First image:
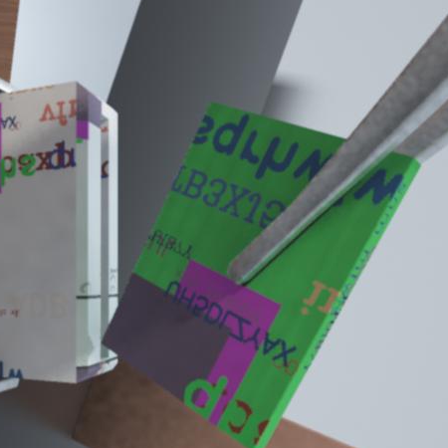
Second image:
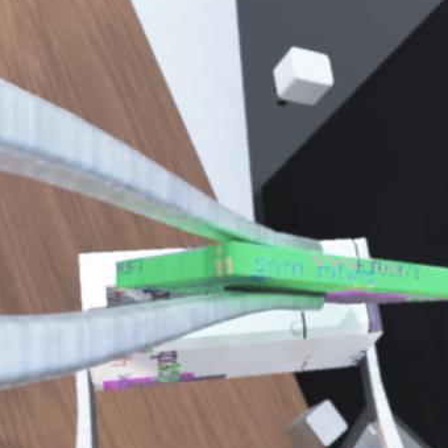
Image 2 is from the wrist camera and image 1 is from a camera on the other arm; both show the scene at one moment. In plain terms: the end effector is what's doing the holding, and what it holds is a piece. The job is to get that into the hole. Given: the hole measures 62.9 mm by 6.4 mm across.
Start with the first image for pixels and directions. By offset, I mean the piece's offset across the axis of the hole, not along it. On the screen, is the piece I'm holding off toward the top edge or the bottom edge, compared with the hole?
top
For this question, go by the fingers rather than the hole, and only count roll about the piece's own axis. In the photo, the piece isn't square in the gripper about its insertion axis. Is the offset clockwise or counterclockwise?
Clockwise
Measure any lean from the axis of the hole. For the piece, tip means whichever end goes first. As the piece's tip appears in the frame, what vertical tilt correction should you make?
Tip tilted down
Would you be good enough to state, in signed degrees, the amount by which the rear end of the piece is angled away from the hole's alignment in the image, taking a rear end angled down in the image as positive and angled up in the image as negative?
+23°
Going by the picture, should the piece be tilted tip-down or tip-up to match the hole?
tip-down
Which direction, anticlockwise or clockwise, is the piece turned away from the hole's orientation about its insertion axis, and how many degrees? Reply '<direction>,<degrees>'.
clockwise,2
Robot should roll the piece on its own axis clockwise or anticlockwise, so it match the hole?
anticlockwise
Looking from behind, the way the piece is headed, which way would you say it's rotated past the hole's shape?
Clockwise.
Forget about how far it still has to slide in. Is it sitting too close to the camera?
Yes
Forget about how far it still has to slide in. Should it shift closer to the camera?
No
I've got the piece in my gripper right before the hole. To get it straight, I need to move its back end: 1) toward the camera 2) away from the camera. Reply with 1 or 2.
2
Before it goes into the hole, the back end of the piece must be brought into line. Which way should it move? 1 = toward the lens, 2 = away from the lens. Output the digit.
2
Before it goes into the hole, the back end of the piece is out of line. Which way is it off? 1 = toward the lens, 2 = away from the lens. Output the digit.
1
